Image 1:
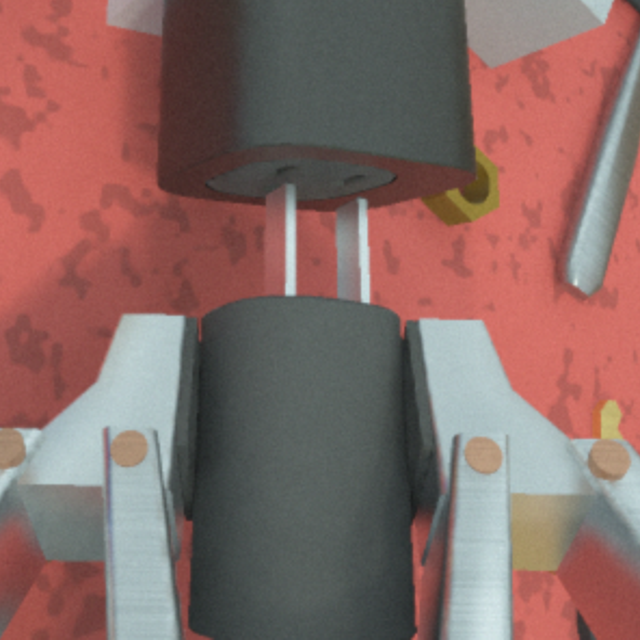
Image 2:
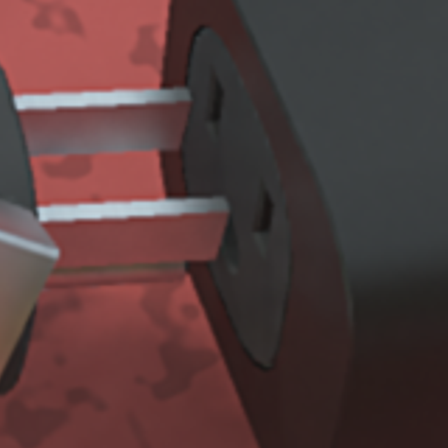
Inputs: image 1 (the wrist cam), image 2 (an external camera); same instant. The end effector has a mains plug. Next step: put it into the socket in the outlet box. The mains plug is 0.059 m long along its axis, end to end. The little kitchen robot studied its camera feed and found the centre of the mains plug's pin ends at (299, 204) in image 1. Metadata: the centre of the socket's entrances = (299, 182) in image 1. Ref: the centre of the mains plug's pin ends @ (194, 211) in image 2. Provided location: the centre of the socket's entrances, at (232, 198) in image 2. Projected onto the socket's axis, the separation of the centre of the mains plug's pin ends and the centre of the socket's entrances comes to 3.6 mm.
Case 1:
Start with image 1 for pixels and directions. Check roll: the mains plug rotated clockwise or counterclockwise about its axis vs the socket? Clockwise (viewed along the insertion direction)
Counterclockwise
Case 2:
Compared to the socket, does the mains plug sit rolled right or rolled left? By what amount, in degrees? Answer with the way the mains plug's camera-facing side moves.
Left, 3°
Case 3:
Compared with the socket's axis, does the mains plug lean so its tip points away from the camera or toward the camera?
Away
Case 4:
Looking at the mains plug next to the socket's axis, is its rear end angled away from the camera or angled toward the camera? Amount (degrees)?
Toward, 9°
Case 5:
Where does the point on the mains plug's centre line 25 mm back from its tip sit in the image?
(299, 366)
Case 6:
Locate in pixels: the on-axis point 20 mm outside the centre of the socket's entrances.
(300, 310)
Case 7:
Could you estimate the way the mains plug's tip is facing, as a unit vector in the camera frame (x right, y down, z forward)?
[0.02, -0.91, 0.42]
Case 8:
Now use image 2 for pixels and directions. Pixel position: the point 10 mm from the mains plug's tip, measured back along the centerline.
(84, 217)
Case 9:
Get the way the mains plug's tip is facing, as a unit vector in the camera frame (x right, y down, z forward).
[0.99, -0.03, 0.15]
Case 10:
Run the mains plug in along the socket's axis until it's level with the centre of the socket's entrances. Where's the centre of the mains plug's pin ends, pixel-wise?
(233, 203)
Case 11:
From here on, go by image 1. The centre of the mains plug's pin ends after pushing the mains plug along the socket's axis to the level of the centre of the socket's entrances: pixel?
(299, 182)
